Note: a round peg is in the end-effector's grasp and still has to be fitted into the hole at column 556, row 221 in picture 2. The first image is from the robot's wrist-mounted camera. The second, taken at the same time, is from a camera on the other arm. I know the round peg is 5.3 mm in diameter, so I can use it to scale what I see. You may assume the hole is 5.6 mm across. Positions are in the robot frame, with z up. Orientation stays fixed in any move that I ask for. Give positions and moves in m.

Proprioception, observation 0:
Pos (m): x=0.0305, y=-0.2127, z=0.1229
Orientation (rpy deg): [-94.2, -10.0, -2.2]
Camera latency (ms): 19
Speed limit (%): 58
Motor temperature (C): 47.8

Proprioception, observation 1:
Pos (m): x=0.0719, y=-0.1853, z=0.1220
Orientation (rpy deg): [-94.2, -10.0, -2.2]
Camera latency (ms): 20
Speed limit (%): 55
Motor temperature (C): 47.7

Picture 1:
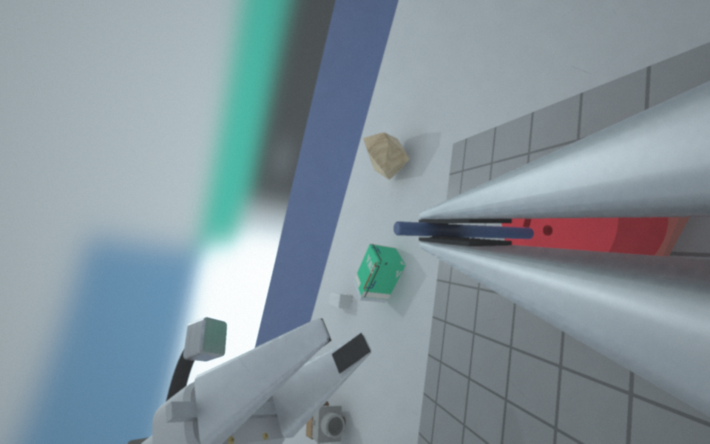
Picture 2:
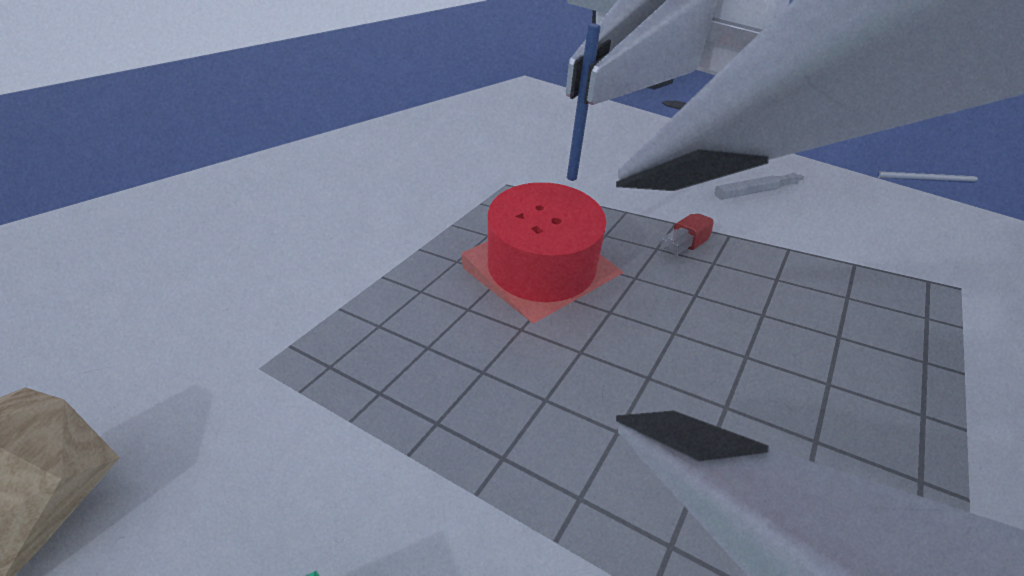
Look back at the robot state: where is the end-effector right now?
x=0.0719, y=-0.1853, z=0.1220
